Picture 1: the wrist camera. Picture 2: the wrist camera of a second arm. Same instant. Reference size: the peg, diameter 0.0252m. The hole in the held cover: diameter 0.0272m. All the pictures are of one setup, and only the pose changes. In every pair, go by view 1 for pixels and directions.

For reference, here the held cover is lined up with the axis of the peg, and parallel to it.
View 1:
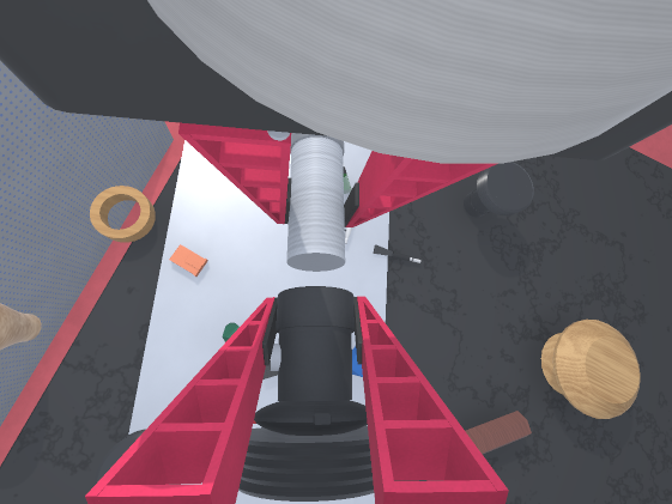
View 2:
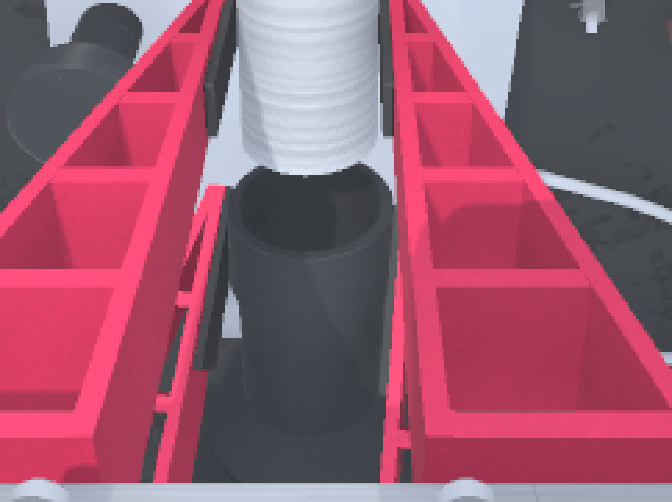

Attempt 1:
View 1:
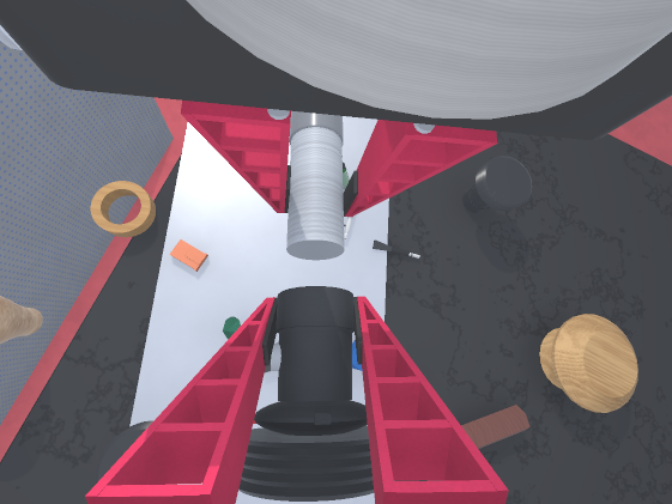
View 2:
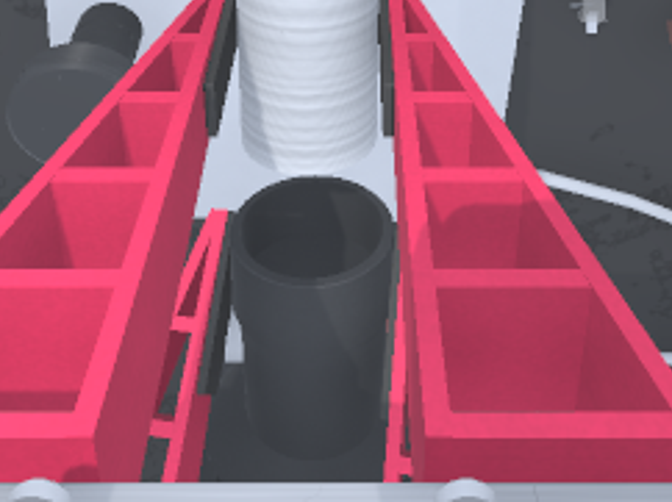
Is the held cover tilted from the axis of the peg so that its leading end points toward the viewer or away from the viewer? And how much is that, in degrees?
0°
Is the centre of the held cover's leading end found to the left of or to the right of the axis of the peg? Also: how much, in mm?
right, 0.3 mm
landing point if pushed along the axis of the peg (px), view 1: [316, 250]
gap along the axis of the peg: 19.9 mm

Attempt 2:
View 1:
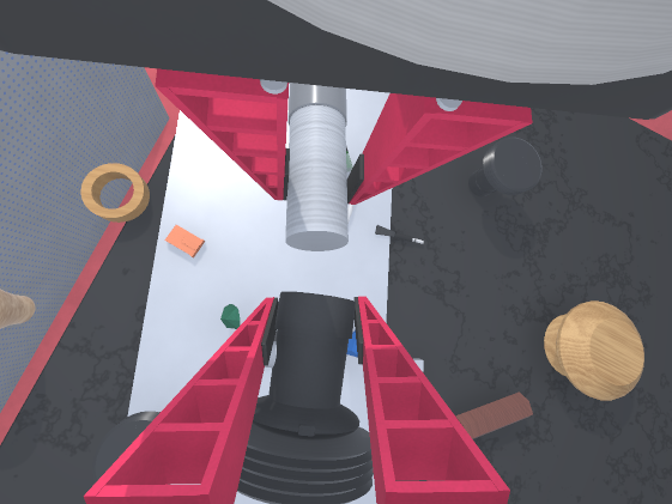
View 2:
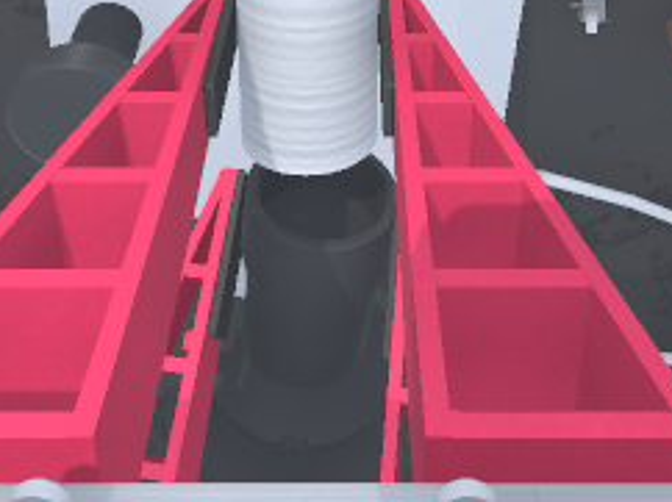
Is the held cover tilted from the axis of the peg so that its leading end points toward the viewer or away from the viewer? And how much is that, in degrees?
toward, 6°
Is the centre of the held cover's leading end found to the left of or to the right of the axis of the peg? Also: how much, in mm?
right, 0.6 mm
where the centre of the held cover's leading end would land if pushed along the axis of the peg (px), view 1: [318, 250]
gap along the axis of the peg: 20.2 mm

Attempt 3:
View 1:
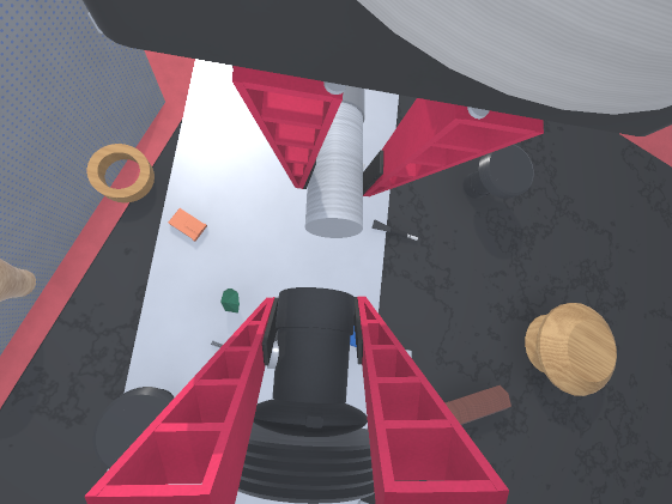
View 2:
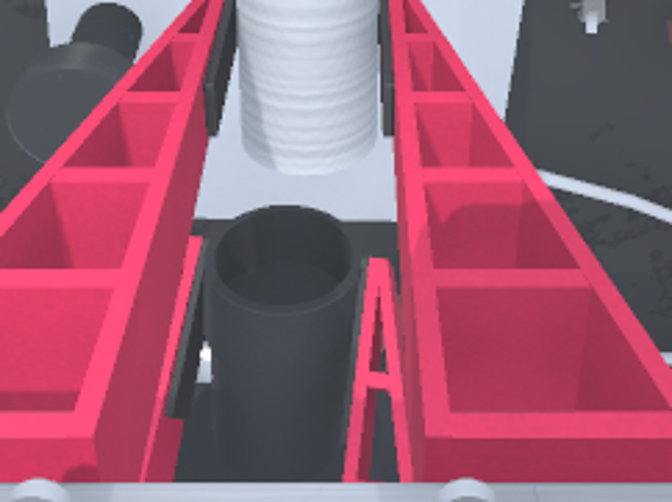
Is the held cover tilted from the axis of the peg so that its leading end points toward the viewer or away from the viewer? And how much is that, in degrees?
away, 2°
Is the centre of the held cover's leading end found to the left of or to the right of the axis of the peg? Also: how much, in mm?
left, 6.1 mm
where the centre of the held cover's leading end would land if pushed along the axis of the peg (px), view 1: [320, 230]
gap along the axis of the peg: 29.2 mm

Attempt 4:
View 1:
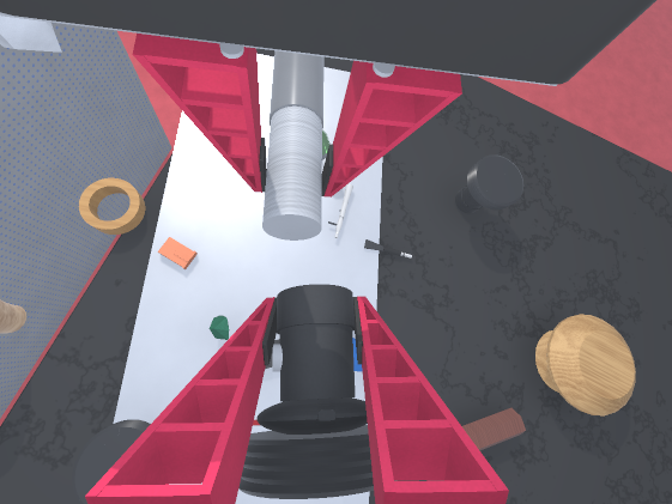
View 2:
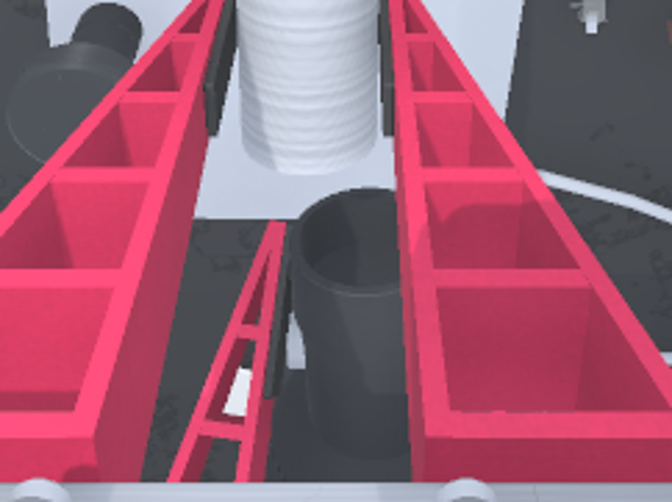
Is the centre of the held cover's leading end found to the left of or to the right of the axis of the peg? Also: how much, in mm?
right, 10.4 mm
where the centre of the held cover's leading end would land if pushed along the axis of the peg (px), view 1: [315, 235]
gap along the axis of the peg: 27.3 mm

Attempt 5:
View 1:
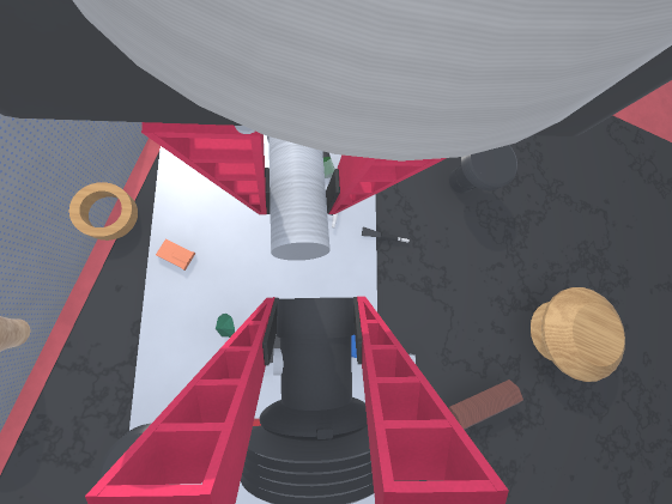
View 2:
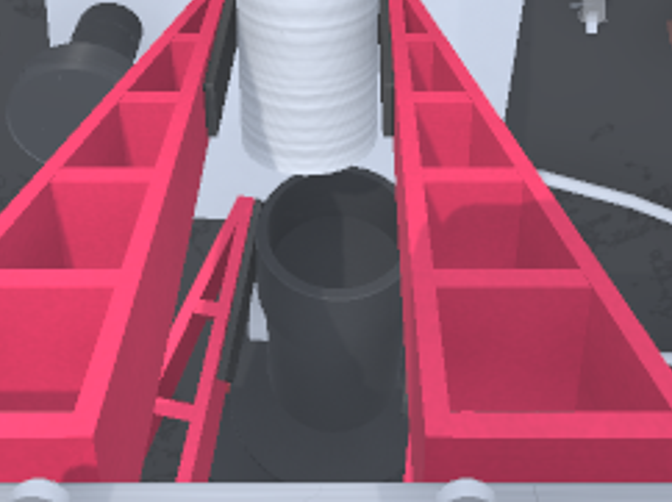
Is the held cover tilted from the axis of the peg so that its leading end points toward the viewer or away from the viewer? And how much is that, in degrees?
toward, 10°
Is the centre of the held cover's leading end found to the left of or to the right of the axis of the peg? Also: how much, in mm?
right, 5.2 mm
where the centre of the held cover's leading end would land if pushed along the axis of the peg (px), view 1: [312, 251]
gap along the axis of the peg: 20.1 mm
